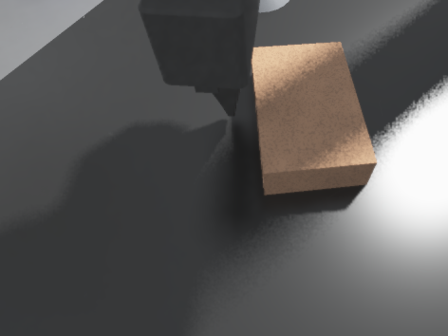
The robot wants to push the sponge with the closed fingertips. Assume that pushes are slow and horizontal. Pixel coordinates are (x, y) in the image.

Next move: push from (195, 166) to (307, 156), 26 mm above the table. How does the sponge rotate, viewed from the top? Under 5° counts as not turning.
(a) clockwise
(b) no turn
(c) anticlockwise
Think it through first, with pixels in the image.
In the image, it goes mostly right.
The center of mass is at (305, 112). Projected to the push's height, it's at (306, 103).
The push's line passes below the center of mass.
Pushing right, below the center of mass, turns it counterclockwise.
Answer: c
